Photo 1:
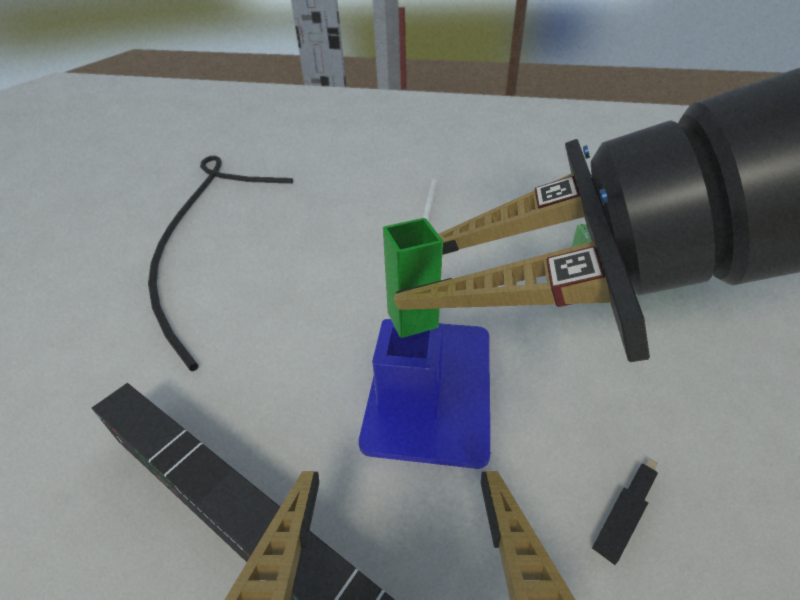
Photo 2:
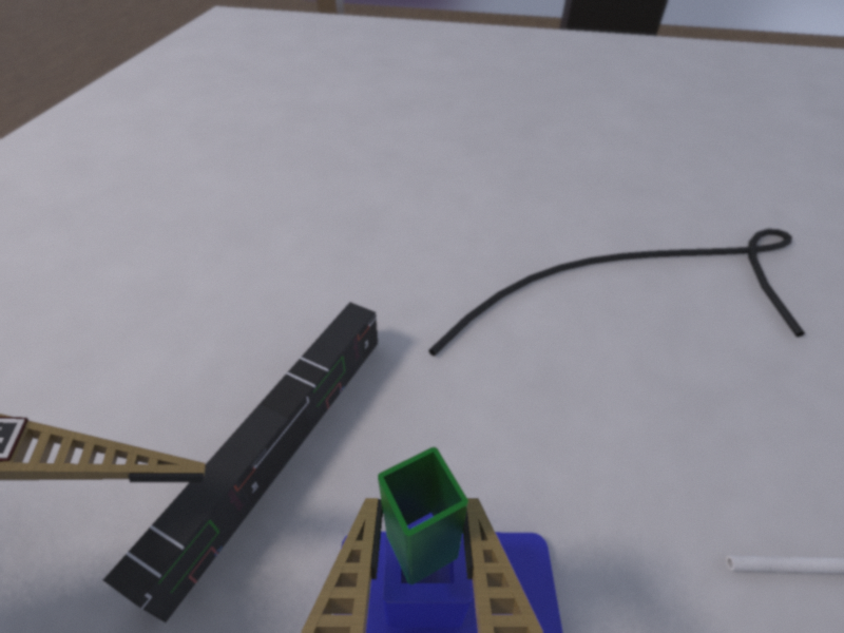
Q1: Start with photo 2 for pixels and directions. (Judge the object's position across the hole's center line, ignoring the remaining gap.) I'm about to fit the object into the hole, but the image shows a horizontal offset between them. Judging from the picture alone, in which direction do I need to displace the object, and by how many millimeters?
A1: Right, 2.3 mm.

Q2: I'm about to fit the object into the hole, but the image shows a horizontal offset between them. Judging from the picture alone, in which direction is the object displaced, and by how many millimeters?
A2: Left, 2.3 mm.

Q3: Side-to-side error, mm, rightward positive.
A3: -2.3 mm

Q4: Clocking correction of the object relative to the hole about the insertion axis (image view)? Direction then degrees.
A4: CW 27.9 deg

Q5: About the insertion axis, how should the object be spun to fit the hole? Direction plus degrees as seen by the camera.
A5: CW 27.9°

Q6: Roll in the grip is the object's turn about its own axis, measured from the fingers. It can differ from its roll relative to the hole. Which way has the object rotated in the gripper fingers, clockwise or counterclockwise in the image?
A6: Counterclockwise

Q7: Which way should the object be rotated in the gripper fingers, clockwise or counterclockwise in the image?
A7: Clockwise

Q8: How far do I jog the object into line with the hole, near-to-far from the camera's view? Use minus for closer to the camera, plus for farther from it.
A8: +2.8 mm

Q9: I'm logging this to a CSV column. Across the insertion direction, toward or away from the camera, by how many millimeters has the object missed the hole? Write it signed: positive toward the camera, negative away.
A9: 2.8
